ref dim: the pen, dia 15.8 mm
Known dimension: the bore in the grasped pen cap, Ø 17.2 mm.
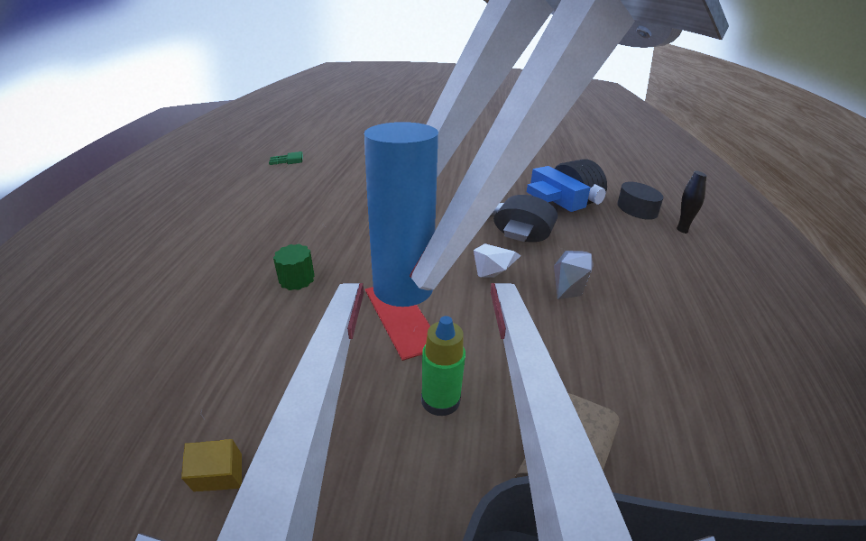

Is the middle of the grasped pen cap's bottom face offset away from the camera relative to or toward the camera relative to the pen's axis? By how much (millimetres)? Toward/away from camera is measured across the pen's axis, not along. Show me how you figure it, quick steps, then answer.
Bottom at (403, 287), pen at (446, 320)
Gap along the axis ≈ 23.0 mm
Pushed straight on, it lands at (404, 337)
Its miss has a component of 18.2 px toward the camera
Scale that way ≈ 1.83 px/mm
Offset = 18.2 / 1.83 = 9.9 mm
Final answer: toward, 9.9 mm
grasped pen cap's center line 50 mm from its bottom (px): (401, 141)
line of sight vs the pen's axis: 48 degrees
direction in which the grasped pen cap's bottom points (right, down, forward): [-0.02, 0.81, 0.59]
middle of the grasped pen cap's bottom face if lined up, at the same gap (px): (449, 271)
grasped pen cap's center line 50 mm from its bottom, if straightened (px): (401, 141)
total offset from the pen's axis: 18.4 mm
